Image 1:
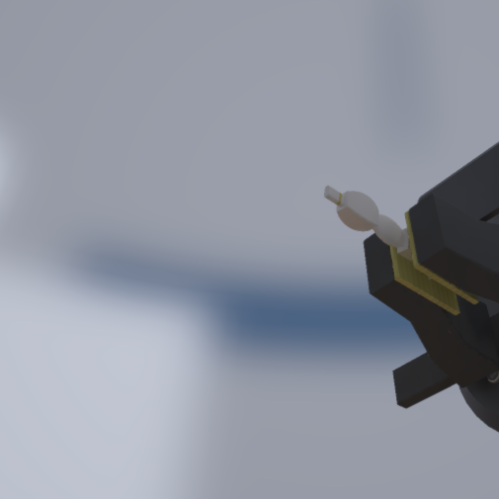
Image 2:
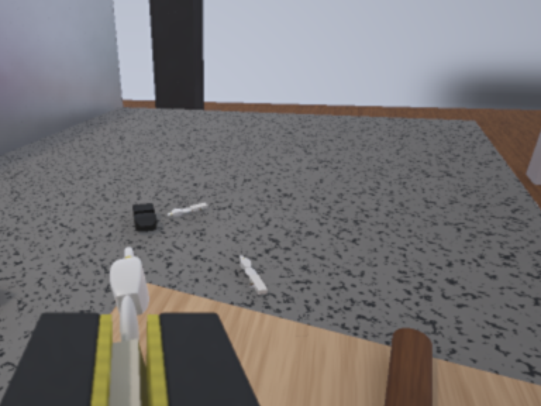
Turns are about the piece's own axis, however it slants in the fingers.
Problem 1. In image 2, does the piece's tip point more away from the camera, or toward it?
Away

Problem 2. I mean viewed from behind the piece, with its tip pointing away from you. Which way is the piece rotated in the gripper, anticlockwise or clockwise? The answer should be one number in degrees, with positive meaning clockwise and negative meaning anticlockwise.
-12

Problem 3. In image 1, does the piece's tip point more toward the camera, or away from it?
Toward
